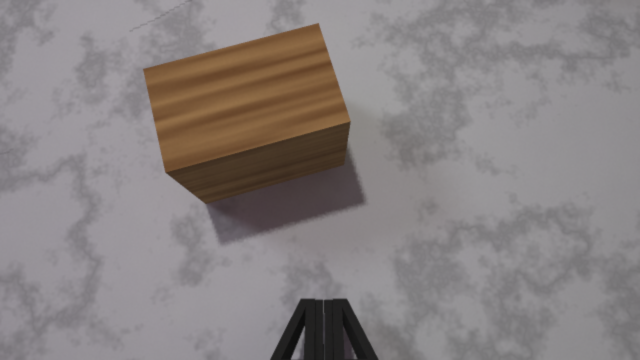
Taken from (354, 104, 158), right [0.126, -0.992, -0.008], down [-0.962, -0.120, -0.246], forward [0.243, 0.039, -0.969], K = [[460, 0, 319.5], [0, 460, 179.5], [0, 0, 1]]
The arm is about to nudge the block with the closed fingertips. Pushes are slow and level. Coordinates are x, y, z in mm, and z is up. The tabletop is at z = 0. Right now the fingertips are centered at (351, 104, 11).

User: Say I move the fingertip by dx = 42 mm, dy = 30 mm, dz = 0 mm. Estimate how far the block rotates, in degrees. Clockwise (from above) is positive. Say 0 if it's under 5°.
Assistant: 16

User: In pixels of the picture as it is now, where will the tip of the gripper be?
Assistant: (249, 164)
